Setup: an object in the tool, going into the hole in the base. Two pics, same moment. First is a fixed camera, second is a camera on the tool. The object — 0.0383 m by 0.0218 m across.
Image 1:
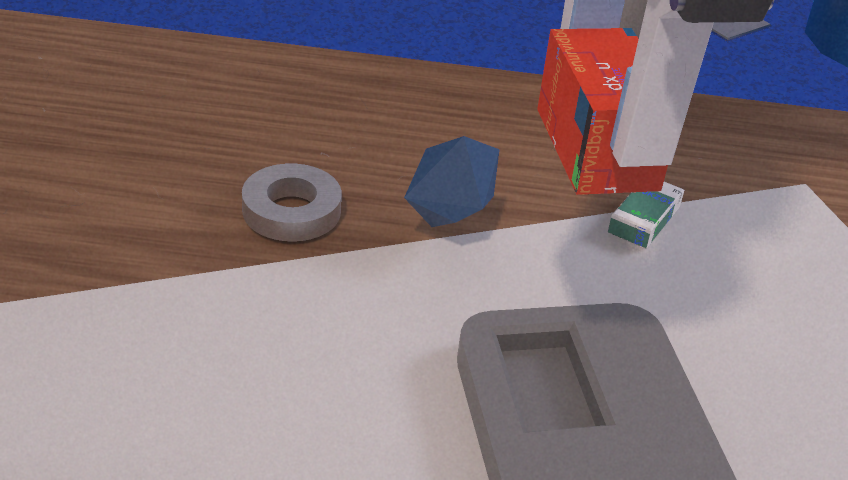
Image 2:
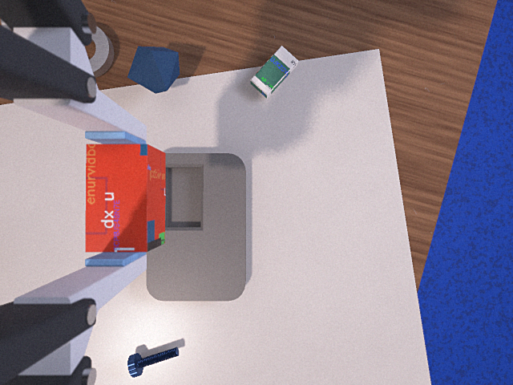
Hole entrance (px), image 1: (550, 373)
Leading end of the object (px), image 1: (596, 148)
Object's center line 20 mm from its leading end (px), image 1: (610, 81)
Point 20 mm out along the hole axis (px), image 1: (560, 325)
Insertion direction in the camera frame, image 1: [-0.08, 0.78, 0.62]
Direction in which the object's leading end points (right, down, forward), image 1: [-0.08, 0.78, 0.62]
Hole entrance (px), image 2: (182, 197)
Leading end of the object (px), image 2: (139, 197)
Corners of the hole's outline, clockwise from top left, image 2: (164, 167), (200, 167), (200, 227), (164, 227)
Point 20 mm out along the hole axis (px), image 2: (175, 197)
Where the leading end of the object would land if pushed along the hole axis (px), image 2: (181, 197)
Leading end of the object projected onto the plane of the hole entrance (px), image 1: (549, 374)

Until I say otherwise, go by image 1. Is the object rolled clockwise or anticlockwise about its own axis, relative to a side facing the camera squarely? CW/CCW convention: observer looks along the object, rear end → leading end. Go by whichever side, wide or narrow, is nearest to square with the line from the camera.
Anticlockwise
